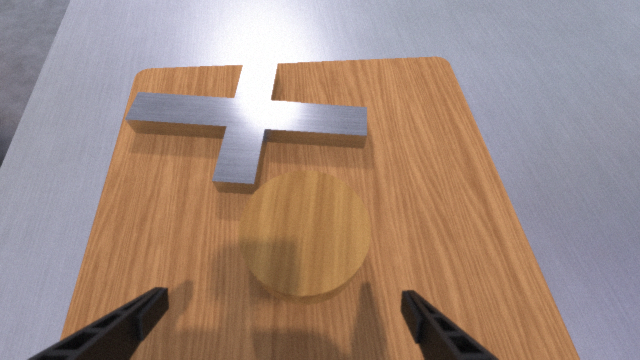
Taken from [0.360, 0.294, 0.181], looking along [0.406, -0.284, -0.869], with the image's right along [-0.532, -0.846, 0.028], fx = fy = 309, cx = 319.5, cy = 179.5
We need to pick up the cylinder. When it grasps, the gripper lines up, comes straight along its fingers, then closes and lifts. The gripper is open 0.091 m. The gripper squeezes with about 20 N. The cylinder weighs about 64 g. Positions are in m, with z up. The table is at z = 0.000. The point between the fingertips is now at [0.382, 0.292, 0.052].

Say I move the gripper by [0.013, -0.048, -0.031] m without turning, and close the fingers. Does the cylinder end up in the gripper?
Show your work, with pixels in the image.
Open fingertips: [271, 235] and [438, 238]
Their height above the table: 0.021 m
Way in: a finger hits the cylinder at [259, 253].
Answer: No.

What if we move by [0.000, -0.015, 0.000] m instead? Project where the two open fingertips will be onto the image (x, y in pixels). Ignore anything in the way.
[206, 276] and [429, 279]

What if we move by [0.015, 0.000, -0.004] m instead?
[161, 266] and [375, 269]
